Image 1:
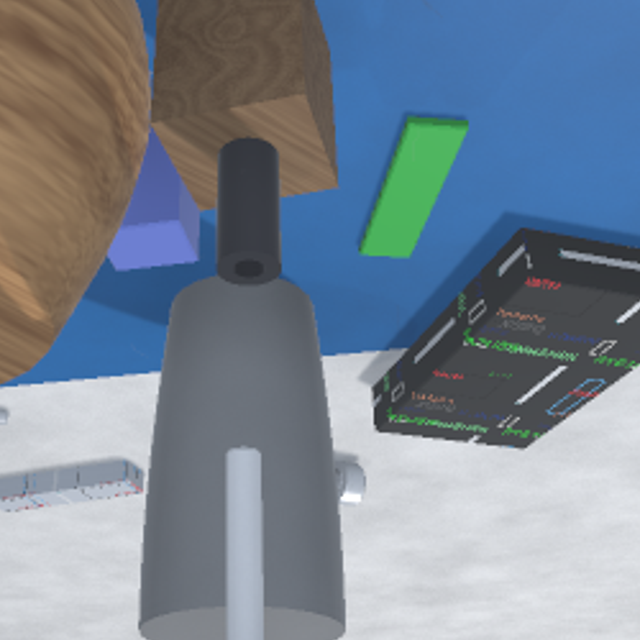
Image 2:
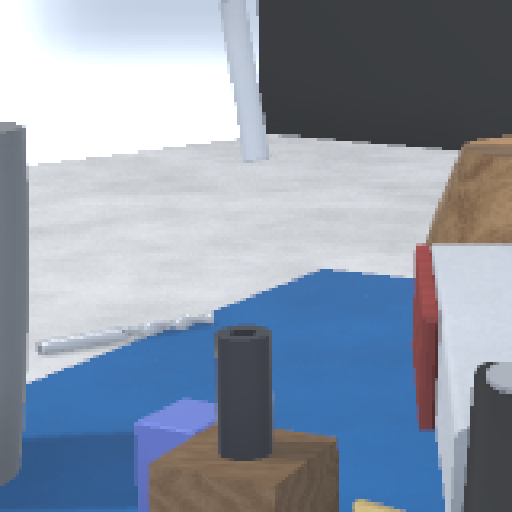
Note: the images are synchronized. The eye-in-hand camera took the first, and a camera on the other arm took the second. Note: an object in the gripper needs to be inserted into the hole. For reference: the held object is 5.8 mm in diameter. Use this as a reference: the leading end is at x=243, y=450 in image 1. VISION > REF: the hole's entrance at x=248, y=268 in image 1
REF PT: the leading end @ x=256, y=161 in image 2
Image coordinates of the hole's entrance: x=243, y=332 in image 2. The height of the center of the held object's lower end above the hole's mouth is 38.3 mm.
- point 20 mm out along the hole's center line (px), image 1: x=249, y=363
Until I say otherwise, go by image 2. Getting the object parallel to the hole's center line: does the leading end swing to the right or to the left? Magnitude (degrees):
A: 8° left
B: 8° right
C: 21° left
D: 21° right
A
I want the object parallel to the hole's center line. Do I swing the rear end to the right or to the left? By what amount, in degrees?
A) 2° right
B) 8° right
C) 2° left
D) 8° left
B
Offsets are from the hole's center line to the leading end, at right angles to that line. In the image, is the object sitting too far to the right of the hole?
Yes
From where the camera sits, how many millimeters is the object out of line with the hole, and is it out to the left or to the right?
3.8 mm, to the right
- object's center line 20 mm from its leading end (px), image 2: x=242, y=70
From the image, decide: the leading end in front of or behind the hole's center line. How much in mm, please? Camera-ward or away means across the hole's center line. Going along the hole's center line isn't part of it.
2.4 mm in front
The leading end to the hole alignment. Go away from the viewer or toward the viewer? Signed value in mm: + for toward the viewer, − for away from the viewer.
-2.4
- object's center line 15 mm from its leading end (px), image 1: x=244, y=542
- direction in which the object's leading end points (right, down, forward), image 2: [0.15, 0.99, -0.01]
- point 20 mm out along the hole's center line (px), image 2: x=241, y=243
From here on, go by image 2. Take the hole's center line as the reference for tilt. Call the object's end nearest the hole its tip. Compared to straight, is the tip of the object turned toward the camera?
Yes
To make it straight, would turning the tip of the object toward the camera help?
No
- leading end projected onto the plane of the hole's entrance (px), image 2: x=260, y=334
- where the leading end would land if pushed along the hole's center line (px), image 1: x=243, y=256
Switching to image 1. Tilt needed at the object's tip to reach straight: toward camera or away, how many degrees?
Away, 10°
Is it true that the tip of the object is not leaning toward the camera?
No
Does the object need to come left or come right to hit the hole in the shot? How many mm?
Right, 1.0 mm
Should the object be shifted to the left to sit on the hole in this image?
No
